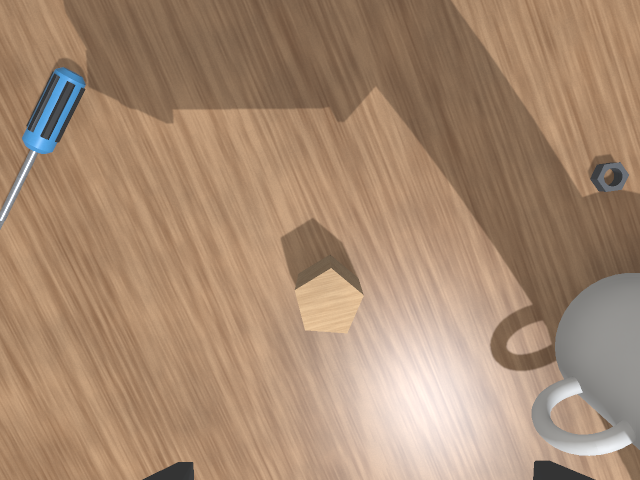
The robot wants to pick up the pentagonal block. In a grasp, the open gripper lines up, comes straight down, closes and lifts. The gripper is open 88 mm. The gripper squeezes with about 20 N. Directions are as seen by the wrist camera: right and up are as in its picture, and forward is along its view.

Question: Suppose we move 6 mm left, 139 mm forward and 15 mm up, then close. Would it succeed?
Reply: No

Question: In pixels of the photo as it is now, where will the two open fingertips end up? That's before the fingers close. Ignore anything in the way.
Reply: (248, 324) and (411, 323)

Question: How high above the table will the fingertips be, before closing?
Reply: 44 mm

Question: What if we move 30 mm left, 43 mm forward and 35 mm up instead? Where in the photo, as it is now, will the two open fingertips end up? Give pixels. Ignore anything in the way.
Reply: (139, 313) and (393, 312)

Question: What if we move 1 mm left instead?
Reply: (191, 472) and (530, 471)
